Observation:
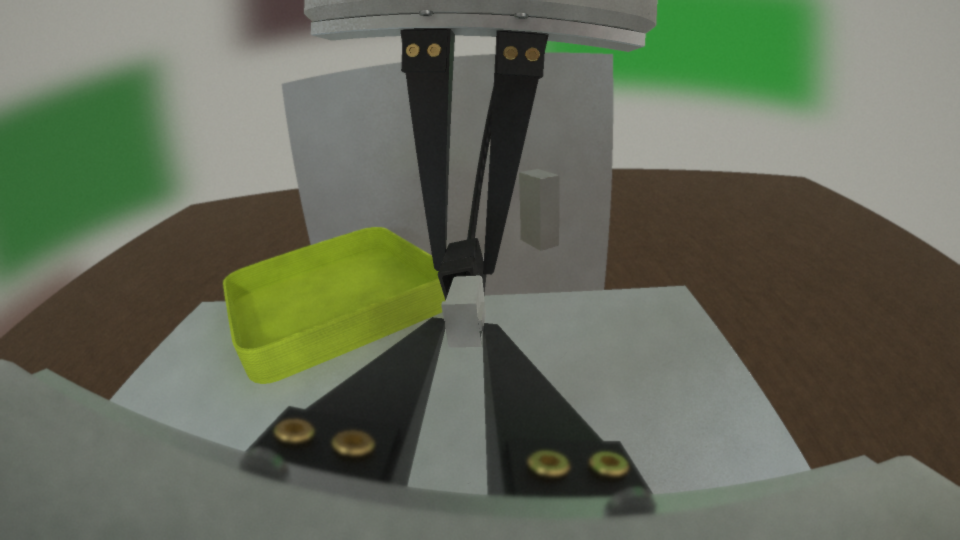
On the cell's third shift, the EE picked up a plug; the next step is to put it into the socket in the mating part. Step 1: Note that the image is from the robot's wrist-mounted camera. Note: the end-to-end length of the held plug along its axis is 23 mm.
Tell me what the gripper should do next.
Twist the plug 8 degrees anticlockwise, as seen from its back end. Move the plug 3.7 mm to the left and 1.4 mm away from the viewer. Then push it straight in.
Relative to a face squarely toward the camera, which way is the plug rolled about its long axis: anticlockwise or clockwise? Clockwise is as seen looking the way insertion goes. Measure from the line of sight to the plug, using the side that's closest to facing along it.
Anticlockwise
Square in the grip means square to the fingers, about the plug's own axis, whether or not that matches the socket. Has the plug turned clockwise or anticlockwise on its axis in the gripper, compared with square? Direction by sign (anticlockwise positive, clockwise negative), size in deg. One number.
12
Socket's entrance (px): (460, 291)
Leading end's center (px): (469, 294)
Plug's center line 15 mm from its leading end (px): (464, 314)
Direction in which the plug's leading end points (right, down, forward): [0.10, -0.42, 0.90]
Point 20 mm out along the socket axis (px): (454, 318)
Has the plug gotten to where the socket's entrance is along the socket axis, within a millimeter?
No
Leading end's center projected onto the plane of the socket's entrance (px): (470, 290)
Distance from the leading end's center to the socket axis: 4.0 mm
